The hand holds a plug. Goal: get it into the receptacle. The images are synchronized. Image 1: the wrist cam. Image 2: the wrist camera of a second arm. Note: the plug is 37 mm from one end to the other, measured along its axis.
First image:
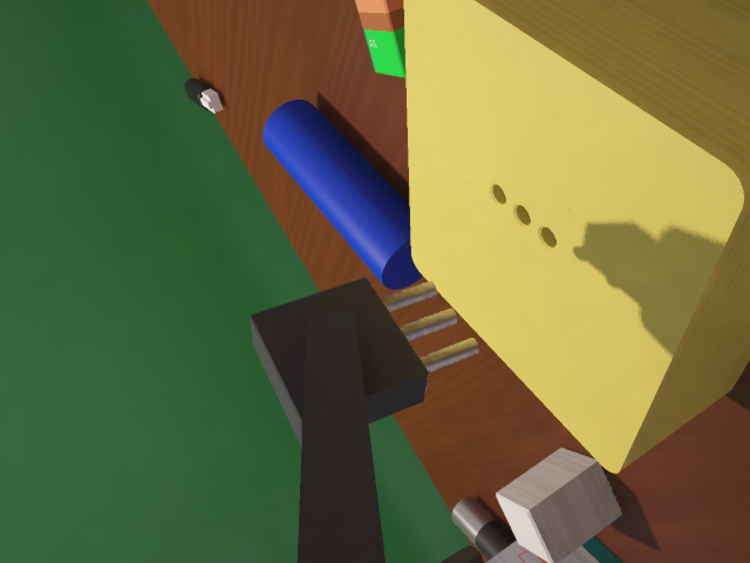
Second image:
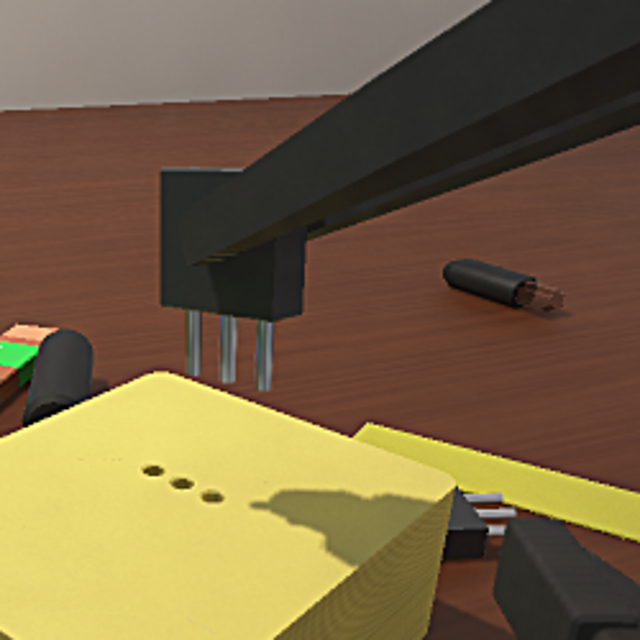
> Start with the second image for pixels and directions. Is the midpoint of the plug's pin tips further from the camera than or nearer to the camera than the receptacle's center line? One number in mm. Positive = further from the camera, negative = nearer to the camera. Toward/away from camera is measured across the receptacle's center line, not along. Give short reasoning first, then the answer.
The second image: tip at [227, 380], receptacle at [183, 482]
The first image: tip at [453, 315], receptacle at [521, 216]
Let g be the gap along the axis, d the offset away from the second image's camera, and s the offset to the right in the second image
s ≈ 7.9 mm
In the second image it looks 18.8 mm out along the axis: 0.86 g + 0.51 d - 0.01 s = 18.8
In the first image it looks 10.6 mm across the axis (down is positive): -0.96 d + 0.29 s = 10.6
Solving: g = 27.1 mm, d = -8.7 mm
Final answer: -8.7

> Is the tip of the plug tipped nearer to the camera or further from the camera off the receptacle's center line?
nearer

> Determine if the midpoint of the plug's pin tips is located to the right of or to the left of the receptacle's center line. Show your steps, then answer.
Tip at [227, 380], receptacle at [183, 482]
Gap along the axis ≈ 27.0 mm
Pushed straight in, it lands at [221, 506]
Its miss has a component of 39.0 px to the right
Scale that way ≈ 4.96 px/mm
Offset = 39.0 / 4.96 = 7.9 mm
Final answer: right

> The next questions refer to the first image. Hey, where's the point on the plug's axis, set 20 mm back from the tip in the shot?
[360, 349]

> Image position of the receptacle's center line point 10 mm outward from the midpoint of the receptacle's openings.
[484, 236]

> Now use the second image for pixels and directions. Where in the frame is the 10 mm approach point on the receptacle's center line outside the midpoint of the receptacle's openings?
[184, 439]

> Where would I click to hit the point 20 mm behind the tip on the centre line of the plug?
[229, 269]

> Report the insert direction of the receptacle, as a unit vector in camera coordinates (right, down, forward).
[0.00, 0.87, 0.49]

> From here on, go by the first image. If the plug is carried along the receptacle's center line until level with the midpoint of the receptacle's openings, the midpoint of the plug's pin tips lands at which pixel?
[557, 254]
